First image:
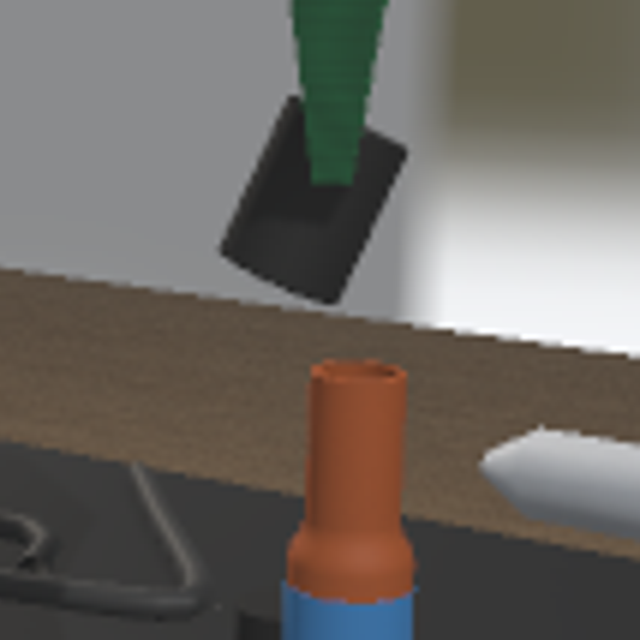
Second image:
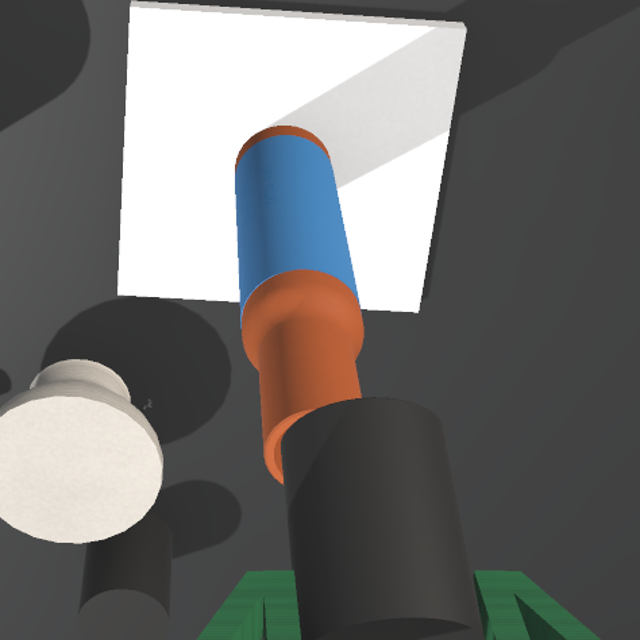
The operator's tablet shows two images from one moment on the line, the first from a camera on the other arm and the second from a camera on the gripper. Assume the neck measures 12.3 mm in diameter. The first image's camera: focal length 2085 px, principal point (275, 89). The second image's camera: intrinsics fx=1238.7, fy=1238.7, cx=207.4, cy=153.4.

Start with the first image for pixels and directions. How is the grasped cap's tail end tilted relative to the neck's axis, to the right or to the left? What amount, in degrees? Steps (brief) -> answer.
Leading end at (277, 277)
10 mm back along its center line: (310, 207)
If it were straight, that would be at (280, 200)
The difference has a component of 29.8 px to the right
At about 7.82 px/mm, that's 29.8 / 7.82 = 3.8 mm
Its tail end leans asin(3.8 / 10) = 22° that way, so its leading end points to the left
Answer: right, 22 degrees
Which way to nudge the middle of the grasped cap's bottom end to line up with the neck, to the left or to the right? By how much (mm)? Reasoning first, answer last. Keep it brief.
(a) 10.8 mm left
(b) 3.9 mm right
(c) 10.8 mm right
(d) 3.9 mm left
Leading end at (277, 277), neck at (358, 371)
Gap along the axis ≈ 10.8 mm
Pushed straight on, it lands at (274, 361)
Its miss has a component of 84.8 px to the left
Scale that way ≈ 7.84 px/mm
Offset = 84.8 / 7.84 = 10.8 mm
Answer: c
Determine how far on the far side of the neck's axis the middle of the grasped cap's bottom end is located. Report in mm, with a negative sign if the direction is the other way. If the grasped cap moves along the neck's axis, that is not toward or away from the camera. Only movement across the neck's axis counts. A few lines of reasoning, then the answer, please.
The first image: leading end at (277, 277), neck at (358, 371)
The second image: leading end at (362, 438), neck at (317, 453)
Let g be the gap along the axis, d the offset away from the first image's camera, and s the offset to the right in the first image
s ≈ -10.8 mm
In the first image it looks 11.3 mm out along the axis: 0.98 g + 0.21 d = 11.3
In the second image it looks 4.8 mm across the axis (right is positive): 1.0 d - 0.09 s = 4.8
Solving: g = 10.7 mm, d = 3.8 mm
Answer: +3.8
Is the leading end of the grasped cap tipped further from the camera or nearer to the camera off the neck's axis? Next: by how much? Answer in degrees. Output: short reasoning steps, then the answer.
If it were straight, the grasped cap would be seen about 81° from end-on
It's seen about 82° from end-on
Its tail end leans 82 - 81 = 1° further from the camera, so its leading end points nearer to the camera
Answer: nearer, 1 degree
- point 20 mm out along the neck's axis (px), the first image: (365, 214)
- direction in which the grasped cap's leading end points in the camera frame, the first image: [-0.42, 0.91, 0.05]
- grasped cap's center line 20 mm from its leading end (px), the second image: (389, 631)
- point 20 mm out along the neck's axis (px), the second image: (333, 583)
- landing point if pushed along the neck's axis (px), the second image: (351, 375)
